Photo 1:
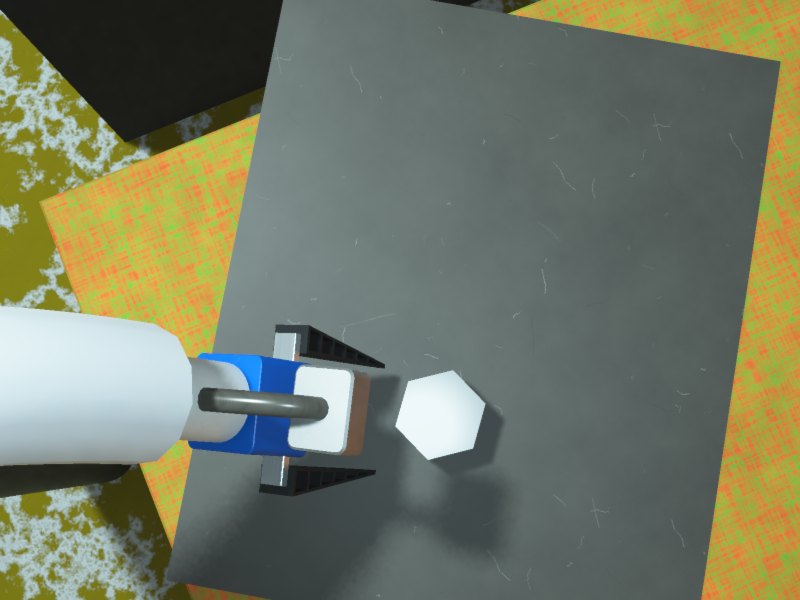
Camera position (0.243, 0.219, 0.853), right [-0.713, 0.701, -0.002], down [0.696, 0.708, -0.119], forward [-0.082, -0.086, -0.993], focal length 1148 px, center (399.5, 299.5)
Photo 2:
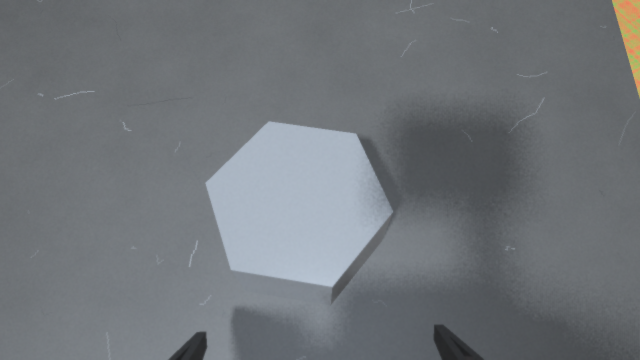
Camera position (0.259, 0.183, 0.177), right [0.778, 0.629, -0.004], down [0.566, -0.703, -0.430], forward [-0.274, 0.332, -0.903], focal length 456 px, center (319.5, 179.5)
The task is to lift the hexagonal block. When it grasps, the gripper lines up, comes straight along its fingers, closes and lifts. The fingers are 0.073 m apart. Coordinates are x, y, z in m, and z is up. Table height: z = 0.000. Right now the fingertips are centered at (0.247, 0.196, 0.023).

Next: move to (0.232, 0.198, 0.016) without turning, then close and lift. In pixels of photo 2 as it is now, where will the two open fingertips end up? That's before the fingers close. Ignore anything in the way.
(183, 309) and (395, 303)

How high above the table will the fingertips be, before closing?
0.016 m

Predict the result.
The fingers miss it, and close on air.

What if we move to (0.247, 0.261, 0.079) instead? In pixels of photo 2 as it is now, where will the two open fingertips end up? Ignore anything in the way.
(335, 109) and (616, 102)

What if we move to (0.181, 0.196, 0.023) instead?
(76, 218) and (279, 212)

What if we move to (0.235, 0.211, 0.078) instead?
(159, 226) and (474, 217)
